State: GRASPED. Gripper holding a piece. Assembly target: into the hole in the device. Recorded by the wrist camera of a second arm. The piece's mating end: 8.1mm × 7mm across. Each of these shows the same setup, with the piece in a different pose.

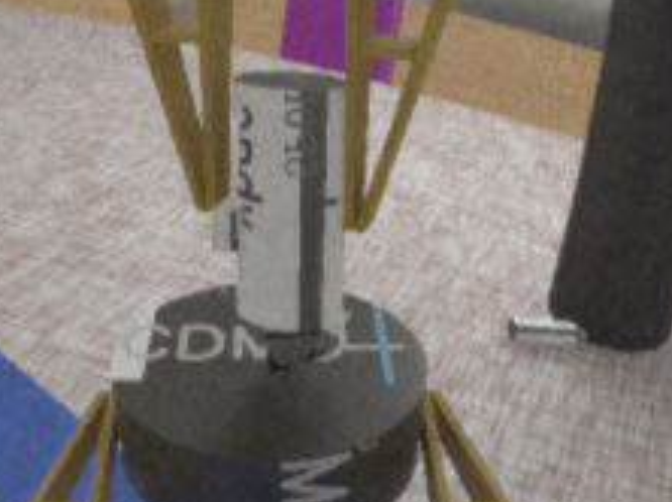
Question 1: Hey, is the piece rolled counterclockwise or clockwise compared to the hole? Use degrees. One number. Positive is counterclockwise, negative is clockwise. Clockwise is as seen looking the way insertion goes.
-19
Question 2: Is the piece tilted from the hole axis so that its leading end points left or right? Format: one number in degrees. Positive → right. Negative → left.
0
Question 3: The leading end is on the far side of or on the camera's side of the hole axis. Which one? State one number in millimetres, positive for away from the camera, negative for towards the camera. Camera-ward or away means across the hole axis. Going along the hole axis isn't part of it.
-3
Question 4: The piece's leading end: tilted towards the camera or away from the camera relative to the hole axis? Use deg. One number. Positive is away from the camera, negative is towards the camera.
-4

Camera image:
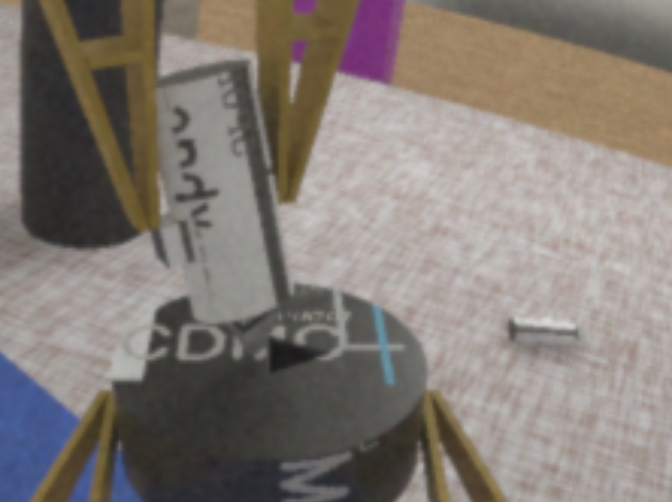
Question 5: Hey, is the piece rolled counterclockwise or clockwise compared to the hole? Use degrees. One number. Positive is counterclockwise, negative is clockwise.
25
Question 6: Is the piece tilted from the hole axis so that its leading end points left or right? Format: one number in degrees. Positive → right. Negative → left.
10
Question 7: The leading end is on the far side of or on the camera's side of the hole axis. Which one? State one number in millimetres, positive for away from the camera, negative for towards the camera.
-1
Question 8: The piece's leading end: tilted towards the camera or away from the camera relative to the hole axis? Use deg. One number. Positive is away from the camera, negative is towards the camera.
-6

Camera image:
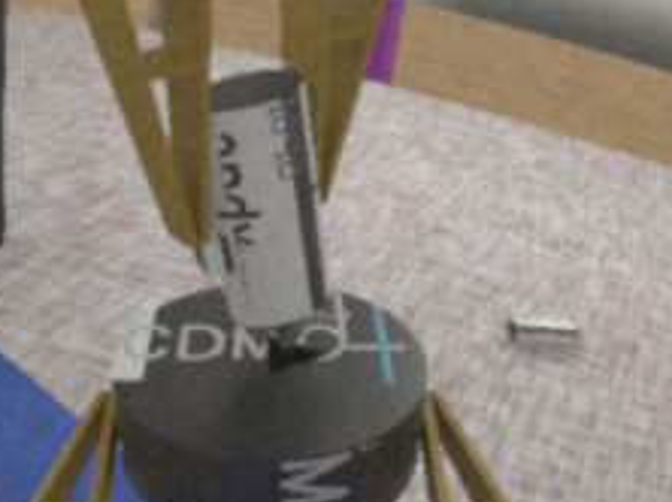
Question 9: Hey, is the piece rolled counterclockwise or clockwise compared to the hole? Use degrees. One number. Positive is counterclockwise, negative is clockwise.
20
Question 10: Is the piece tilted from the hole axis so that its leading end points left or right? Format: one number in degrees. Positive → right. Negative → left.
8
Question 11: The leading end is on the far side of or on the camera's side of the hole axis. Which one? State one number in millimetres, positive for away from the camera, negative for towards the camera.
2
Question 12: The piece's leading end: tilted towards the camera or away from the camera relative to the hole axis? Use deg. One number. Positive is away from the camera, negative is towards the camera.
7
